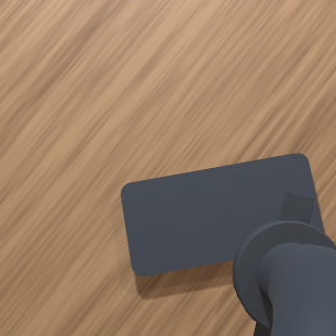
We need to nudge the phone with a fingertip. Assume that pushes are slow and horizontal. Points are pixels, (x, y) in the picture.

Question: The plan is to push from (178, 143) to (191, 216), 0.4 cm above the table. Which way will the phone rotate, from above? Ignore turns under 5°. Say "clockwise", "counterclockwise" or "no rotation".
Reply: counterclockwise
